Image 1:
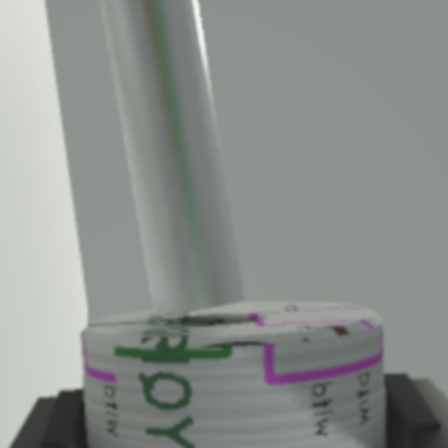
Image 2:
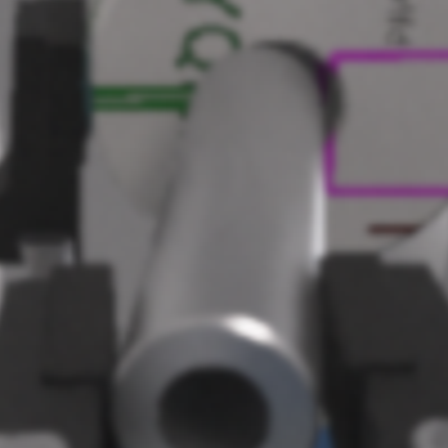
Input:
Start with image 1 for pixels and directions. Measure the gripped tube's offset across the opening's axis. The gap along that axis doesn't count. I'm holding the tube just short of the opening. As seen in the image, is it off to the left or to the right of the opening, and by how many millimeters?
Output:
To the left, 2.8 mm
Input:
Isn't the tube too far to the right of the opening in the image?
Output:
No
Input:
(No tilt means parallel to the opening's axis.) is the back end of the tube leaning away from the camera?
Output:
yes
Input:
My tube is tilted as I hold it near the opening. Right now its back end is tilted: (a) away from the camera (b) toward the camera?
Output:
a
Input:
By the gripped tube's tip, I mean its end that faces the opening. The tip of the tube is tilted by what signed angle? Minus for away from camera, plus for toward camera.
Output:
+3°
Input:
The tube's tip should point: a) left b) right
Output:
a
